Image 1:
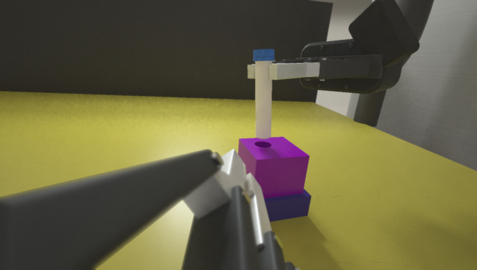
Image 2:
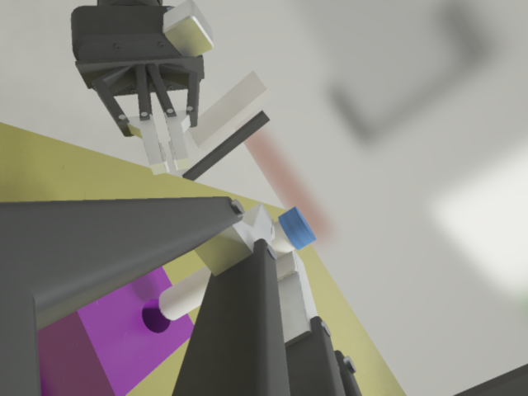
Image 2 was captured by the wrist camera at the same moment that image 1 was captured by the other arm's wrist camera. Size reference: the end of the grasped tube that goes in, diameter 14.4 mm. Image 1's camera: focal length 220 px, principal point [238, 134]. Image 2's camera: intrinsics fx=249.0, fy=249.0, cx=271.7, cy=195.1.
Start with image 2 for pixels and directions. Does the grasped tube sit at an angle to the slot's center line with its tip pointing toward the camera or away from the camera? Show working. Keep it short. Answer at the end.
Tip at [169, 305]
50 mm back along its center line: [255, 253]
If it were straight, that would be at [249, 251]
The difference has a component of 3.6 px away from the camera
At about 0.88 px/mm, that's 3.6 / 0.88 = 4.1 mm
Its tail end leans asin(4.1 / 50) = 5° that way, so its tip points toward the camera
So: Toward
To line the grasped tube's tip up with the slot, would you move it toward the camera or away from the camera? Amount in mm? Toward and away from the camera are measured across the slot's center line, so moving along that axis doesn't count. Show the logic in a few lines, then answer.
Image 2: tip at [169, 305], slot at [157, 315]
Image 1: tip at [263, 136], slot at [263, 144]
Let g be the gap along the axis, d the offset away from image 2's camera, and s the offset downward in image 2
s ≈ -0.6 mm
In image 2 it looks 6.2 mm out along the axis: 0.71 g + 0.71 d = 6.2
In image 1 it looks 7.1 mm out along the axis: 0.93 g - 0.16 d + 0.32 s = 7.1
Solving: g = 8.0 mm, d = 0.8 mm
So: 0.8 mm toward
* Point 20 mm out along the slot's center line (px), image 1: [265, 124]
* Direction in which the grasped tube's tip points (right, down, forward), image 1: [0.03, 0.95, 0.31]
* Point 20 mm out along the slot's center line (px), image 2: [186, 295]
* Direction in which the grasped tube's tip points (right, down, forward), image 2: [-0.84, 0.53, 0.13]
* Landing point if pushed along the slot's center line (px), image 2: [157, 313]
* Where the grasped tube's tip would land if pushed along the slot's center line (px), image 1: [262, 144]
